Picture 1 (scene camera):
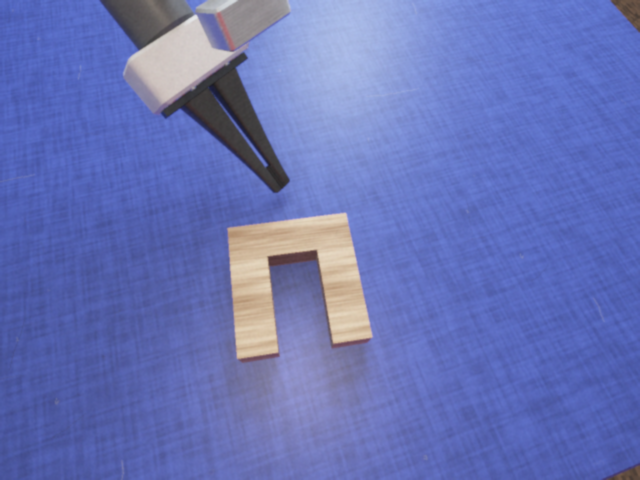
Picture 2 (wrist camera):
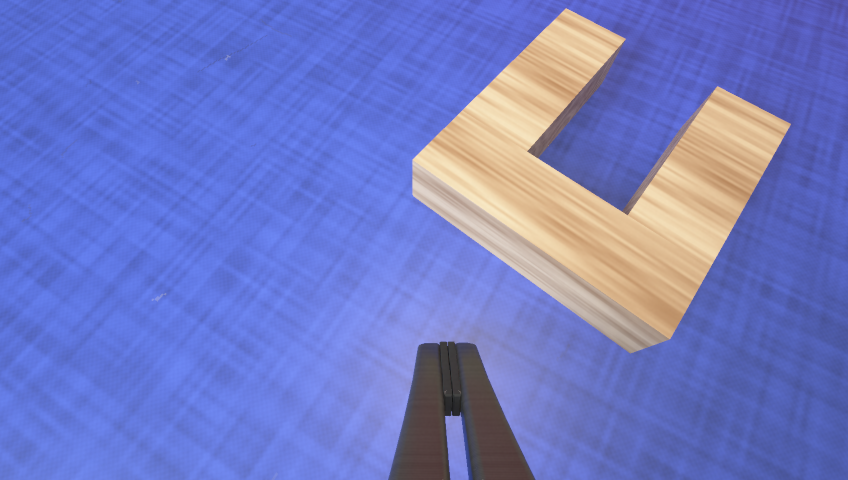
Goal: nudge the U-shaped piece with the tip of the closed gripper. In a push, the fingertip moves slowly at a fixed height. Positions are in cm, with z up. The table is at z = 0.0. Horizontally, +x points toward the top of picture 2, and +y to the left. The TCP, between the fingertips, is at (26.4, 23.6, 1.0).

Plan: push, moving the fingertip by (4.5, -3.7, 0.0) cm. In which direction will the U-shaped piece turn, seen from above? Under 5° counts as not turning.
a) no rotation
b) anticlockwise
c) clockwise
a

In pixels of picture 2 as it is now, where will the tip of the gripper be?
(543, 227)

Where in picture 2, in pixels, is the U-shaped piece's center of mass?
(586, 171)

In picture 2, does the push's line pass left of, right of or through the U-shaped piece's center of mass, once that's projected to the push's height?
Through it
